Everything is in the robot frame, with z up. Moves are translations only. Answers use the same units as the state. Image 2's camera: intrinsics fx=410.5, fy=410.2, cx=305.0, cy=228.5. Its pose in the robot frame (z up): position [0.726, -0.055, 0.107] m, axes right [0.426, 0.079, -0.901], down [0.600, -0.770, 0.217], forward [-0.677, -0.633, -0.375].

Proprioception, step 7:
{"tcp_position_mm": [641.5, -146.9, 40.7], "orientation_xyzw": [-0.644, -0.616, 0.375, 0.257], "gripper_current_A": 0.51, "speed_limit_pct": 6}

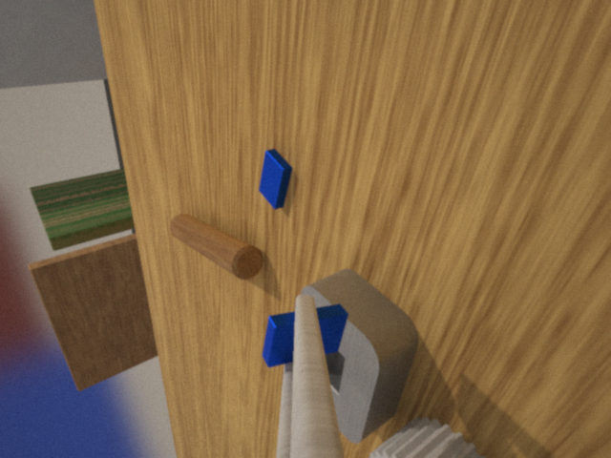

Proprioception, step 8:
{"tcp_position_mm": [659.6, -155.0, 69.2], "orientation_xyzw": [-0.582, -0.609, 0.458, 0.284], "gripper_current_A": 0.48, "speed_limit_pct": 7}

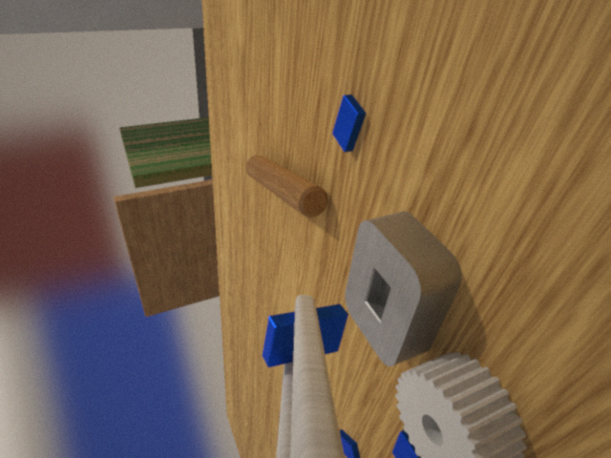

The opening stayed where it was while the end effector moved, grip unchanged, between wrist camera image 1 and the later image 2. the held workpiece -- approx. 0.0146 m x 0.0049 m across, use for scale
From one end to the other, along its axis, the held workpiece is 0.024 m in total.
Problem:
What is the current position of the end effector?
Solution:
[659.6, -155.0, 69.2]
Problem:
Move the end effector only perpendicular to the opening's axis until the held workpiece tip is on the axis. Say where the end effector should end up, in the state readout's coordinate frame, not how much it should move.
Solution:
[632.2, -185.2, 69.2]
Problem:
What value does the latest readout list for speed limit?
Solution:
7%
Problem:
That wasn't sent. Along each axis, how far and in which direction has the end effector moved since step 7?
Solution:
[18.1, -8.1, 28.5]
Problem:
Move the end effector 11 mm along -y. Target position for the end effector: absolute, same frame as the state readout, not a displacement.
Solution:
[659.6, -166.0, 69.2]
